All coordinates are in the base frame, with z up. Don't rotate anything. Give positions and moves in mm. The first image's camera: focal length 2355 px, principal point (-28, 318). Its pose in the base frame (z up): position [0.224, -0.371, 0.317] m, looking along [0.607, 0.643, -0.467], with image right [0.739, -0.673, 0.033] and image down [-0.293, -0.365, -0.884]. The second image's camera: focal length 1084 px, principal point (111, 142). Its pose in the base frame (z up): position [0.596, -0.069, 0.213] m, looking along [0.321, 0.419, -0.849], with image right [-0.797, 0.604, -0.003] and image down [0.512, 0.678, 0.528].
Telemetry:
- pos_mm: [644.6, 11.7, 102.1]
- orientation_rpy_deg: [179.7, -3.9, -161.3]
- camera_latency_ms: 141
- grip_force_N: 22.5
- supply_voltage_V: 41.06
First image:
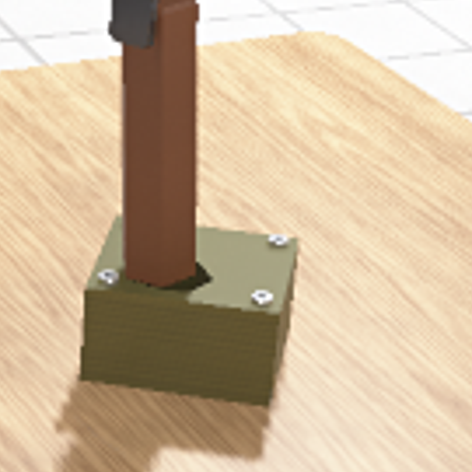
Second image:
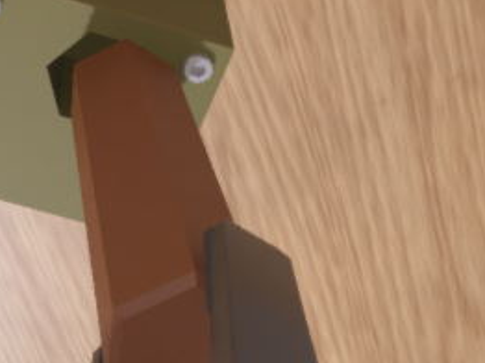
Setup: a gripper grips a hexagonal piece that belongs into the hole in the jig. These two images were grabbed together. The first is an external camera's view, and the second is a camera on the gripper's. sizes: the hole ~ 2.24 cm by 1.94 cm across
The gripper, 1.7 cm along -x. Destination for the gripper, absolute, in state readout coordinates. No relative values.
[627.6, 11.7, 102.1]
